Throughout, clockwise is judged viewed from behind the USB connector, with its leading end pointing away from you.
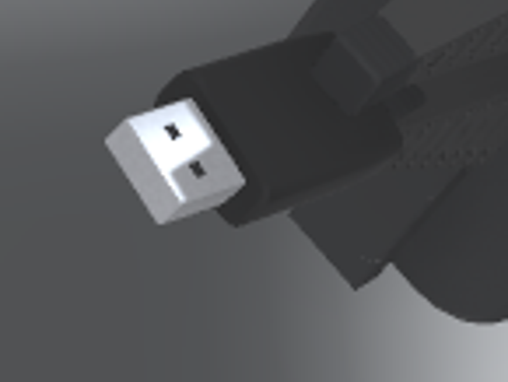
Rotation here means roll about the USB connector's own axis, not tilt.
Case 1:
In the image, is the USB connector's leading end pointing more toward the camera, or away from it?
Toward
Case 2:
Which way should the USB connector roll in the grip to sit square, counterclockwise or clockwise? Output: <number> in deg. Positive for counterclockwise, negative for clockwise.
-5.0
